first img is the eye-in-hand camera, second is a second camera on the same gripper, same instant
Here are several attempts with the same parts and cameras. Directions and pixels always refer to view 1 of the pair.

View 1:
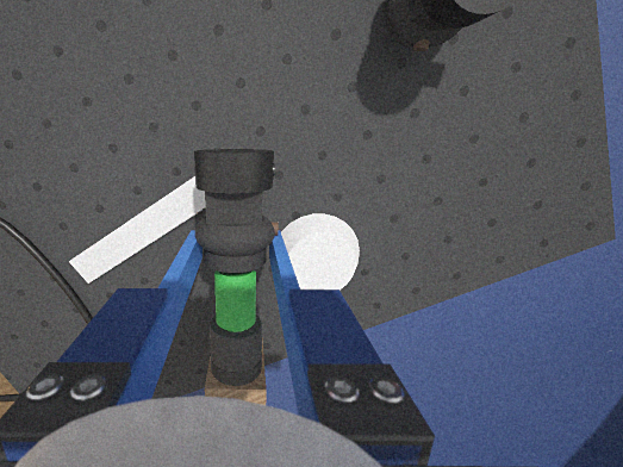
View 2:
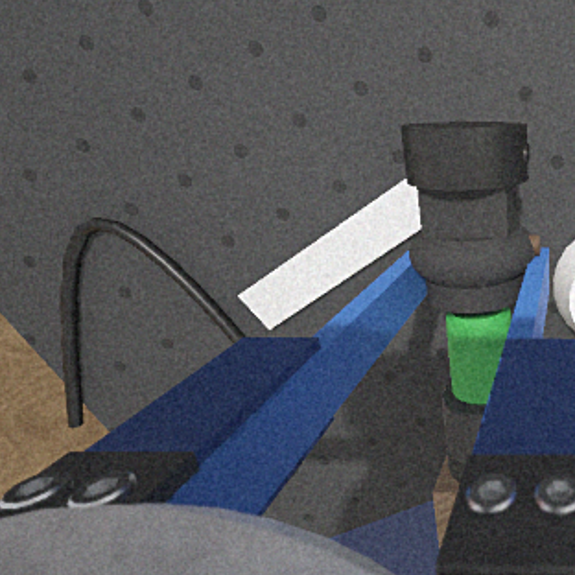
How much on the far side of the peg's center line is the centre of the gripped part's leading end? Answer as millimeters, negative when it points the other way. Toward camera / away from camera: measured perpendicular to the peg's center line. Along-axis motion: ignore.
0
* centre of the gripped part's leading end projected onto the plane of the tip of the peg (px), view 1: (235, 269)
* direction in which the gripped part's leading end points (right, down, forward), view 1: [0.00, 0.95, 0.32]

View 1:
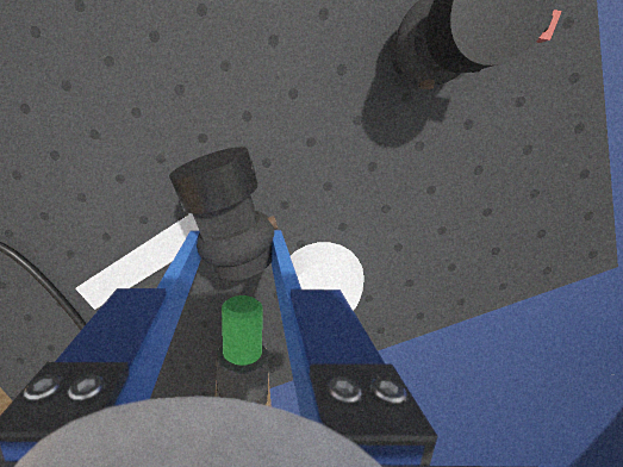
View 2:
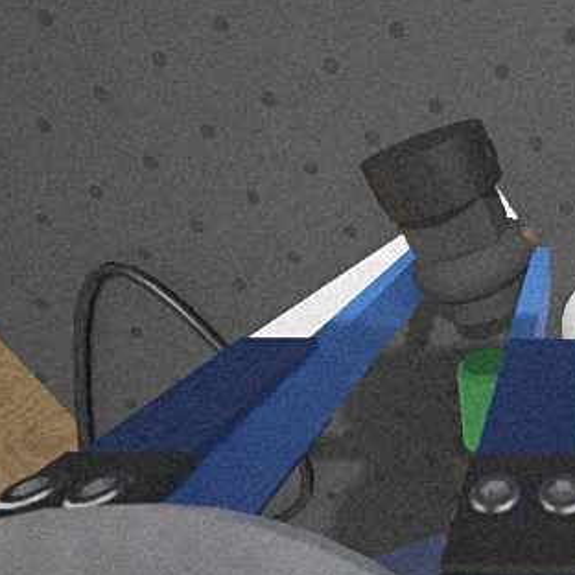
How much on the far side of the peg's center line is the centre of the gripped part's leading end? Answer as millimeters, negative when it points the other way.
5
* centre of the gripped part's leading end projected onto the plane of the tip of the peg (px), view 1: (244, 298)
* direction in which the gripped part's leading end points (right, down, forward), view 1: [0.30, 0.85, 0.44]

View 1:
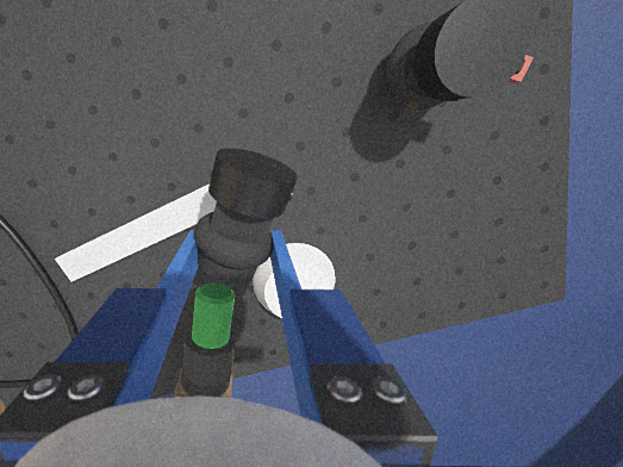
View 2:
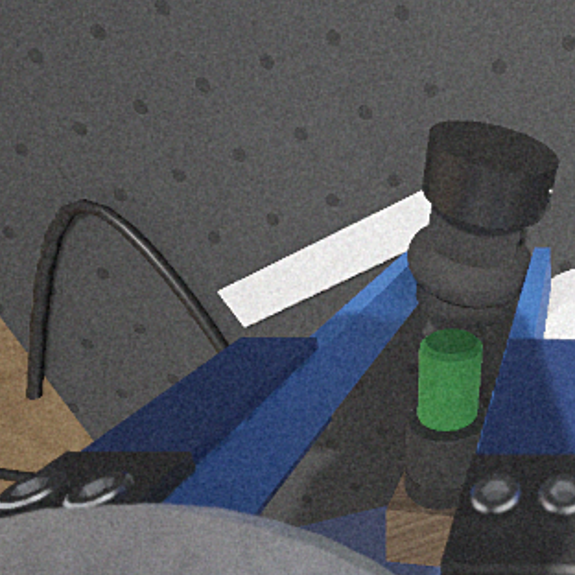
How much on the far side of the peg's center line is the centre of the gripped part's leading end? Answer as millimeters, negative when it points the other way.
-3
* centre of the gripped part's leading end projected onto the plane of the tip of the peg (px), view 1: (222, 293)
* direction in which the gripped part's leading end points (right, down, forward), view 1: [-0.28, 0.82, 0.50]

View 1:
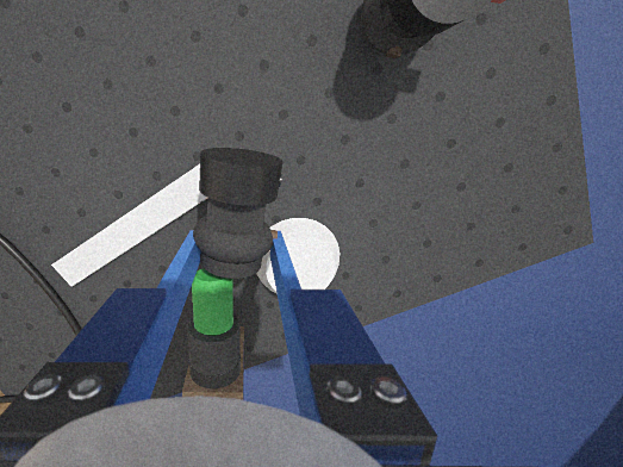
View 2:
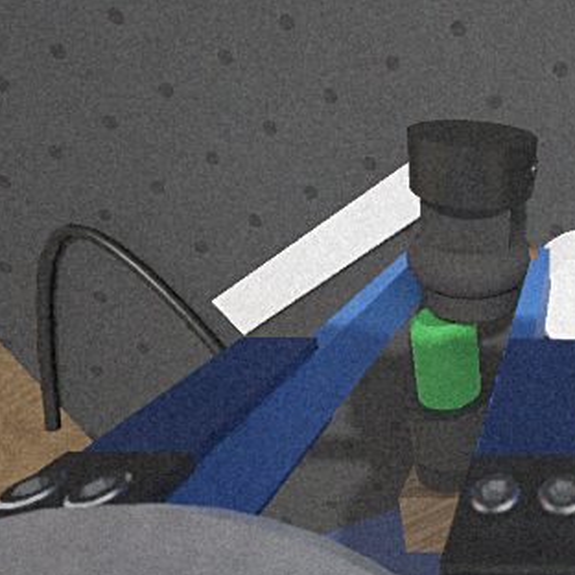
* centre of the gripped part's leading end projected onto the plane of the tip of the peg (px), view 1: (230, 273)
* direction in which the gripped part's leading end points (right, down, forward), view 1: [-0.11, 0.89, 0.43]

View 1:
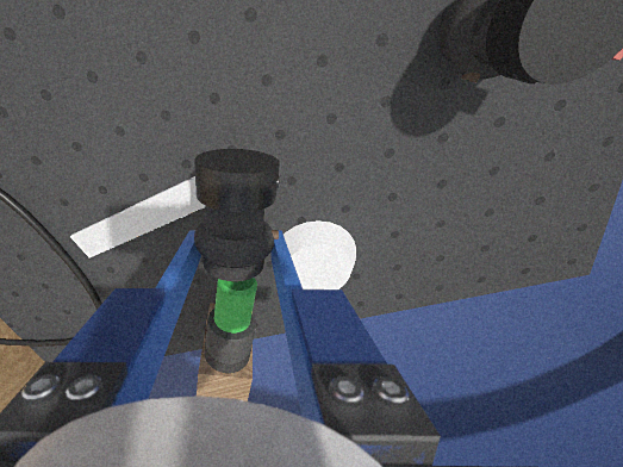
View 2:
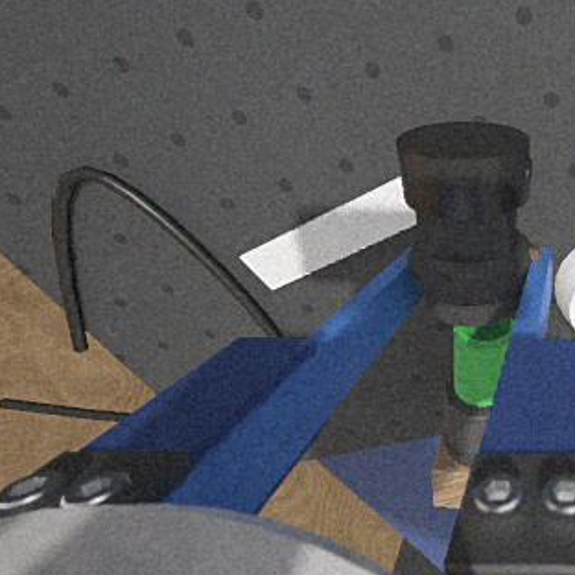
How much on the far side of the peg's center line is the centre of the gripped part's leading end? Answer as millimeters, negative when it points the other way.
-1
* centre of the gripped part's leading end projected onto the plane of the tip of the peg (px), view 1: (231, 279)
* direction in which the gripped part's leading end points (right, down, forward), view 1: [-0.04, 0.86, 0.51]
